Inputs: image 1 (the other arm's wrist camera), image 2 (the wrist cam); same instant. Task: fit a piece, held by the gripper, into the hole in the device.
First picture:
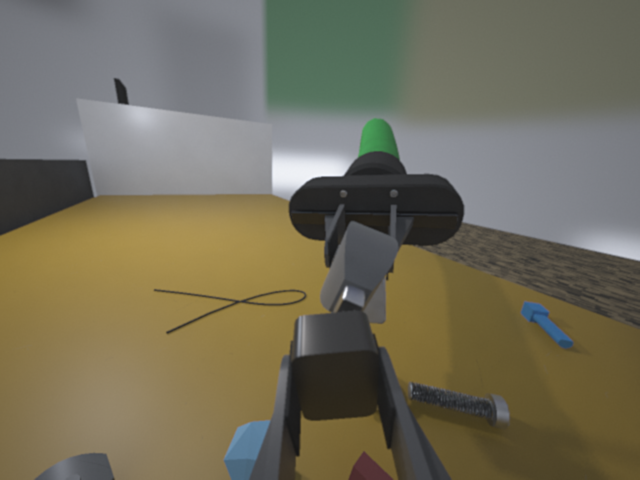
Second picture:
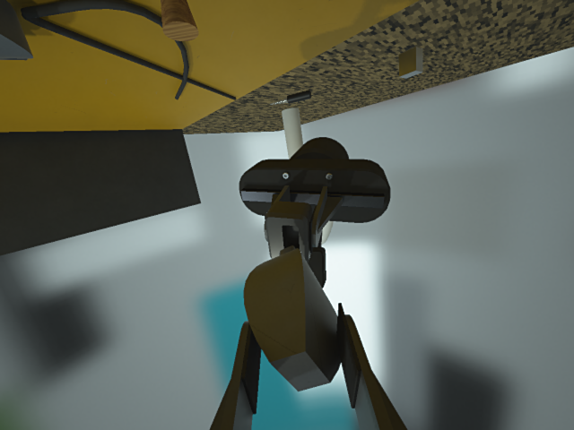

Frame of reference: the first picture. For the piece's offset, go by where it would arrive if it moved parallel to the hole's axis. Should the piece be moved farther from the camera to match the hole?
Yes

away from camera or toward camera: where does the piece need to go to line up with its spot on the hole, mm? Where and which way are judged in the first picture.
away from camera, 5.8 mm

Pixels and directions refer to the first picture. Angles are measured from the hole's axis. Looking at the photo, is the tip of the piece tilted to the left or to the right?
To the left.

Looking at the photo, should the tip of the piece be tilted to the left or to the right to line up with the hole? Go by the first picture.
To the right.

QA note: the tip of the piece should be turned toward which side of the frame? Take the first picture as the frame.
Right

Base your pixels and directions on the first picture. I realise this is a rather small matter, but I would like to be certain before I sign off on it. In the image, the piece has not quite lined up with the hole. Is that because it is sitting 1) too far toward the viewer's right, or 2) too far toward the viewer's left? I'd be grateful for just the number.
1

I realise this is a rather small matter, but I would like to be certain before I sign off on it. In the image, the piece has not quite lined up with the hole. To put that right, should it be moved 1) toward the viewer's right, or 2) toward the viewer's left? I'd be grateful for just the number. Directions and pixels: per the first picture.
2

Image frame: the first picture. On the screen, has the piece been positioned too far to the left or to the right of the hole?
It has been positioned too far to the right.
